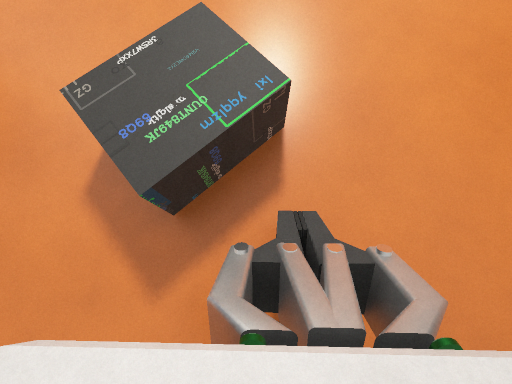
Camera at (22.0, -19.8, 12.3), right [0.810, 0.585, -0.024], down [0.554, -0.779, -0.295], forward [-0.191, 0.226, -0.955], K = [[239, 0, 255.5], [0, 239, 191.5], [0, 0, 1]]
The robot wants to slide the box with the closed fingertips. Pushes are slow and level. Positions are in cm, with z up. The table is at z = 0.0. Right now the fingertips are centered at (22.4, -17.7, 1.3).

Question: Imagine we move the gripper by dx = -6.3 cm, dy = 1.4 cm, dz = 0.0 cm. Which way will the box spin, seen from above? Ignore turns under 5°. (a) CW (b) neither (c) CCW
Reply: b

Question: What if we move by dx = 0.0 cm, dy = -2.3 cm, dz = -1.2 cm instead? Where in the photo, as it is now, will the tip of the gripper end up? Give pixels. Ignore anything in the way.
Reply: (266, 273)

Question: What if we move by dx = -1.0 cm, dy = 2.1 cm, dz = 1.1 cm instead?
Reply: (306, 174)
